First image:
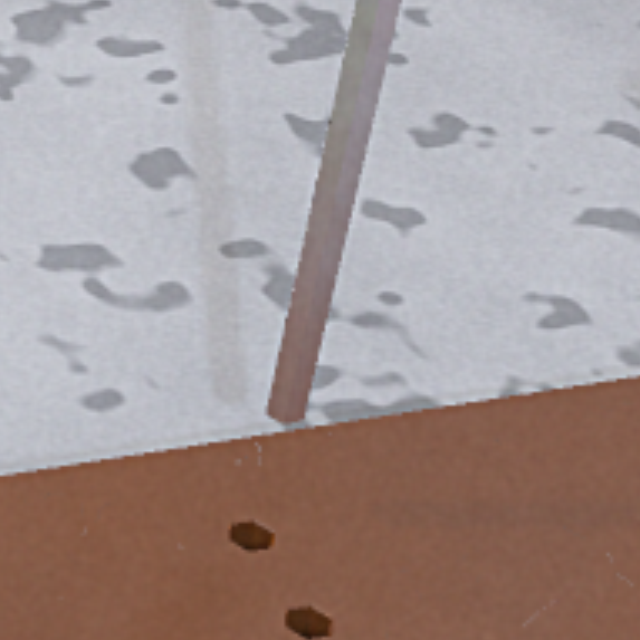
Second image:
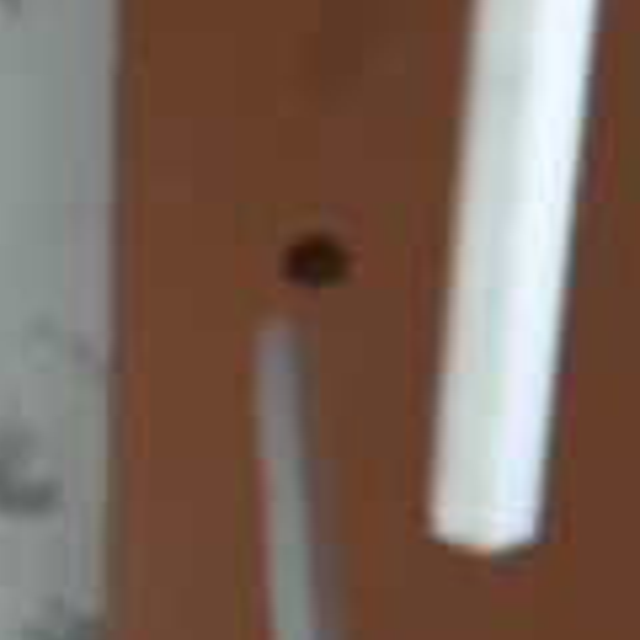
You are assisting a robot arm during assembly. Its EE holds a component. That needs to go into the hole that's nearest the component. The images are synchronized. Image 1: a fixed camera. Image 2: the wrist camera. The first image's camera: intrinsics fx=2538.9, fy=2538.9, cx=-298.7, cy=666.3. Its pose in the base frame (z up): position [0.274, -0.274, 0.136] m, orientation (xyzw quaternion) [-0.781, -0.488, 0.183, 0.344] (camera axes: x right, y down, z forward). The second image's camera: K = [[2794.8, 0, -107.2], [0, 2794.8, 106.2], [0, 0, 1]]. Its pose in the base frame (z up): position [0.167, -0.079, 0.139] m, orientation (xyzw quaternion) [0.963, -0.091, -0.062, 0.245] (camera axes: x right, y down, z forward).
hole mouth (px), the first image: (251, 534)
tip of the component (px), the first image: (285, 412)
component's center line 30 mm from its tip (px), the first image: (363, 68)
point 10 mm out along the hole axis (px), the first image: (277, 435)
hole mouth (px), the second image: (316, 264)
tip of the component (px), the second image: (285, 340)
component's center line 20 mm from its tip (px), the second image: (305, 599)
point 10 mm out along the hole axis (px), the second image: (327, 367)
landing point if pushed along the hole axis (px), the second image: (276, 237)
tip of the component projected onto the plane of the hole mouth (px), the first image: (258, 513)
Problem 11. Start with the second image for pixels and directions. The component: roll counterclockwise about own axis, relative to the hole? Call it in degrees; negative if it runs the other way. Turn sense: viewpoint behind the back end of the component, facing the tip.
-1
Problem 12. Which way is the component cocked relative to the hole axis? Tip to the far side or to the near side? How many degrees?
near side, 2°
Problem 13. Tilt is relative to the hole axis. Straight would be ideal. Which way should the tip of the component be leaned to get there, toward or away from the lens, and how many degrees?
Away from the lens, 2°
